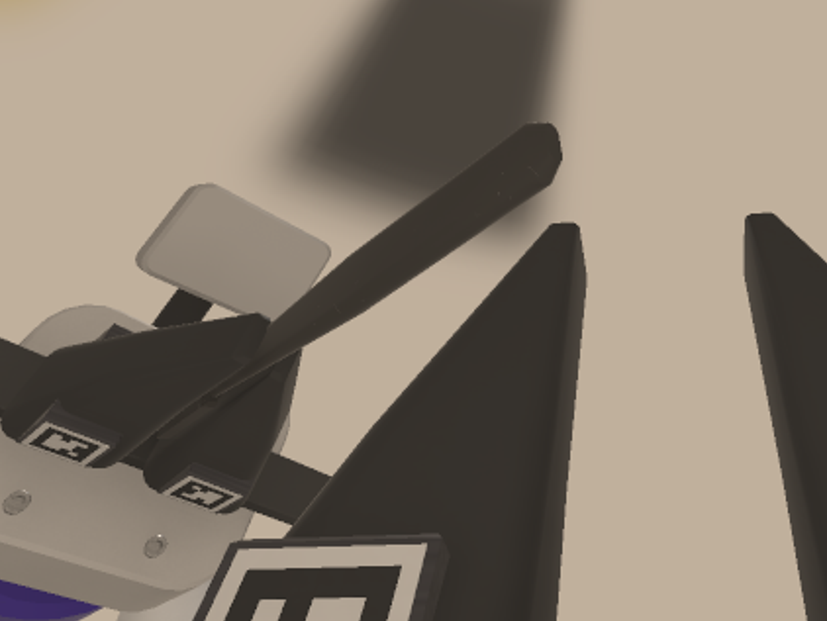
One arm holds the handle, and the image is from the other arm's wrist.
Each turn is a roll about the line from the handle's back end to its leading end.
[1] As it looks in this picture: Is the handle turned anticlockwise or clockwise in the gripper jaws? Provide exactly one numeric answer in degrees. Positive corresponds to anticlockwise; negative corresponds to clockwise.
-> 18
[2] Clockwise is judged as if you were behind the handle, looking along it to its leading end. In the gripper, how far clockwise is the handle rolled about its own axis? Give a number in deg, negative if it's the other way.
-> 18
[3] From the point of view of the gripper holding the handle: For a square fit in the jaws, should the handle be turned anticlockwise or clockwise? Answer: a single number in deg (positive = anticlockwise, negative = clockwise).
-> 18
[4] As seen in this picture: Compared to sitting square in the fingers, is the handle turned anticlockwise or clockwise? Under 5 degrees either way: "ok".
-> Anticlockwise
